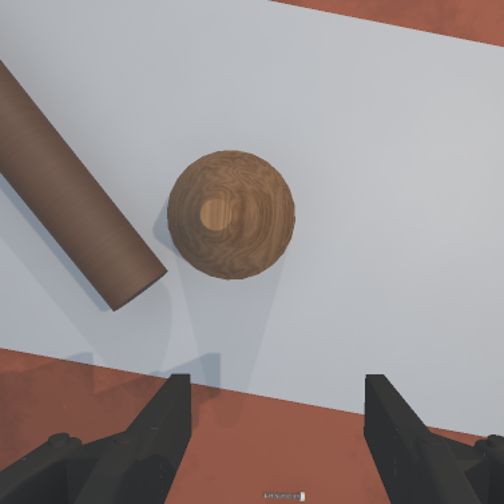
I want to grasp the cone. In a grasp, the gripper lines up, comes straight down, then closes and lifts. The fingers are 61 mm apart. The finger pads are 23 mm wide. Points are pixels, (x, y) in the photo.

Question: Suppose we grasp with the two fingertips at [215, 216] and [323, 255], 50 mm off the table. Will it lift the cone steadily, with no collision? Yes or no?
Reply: No
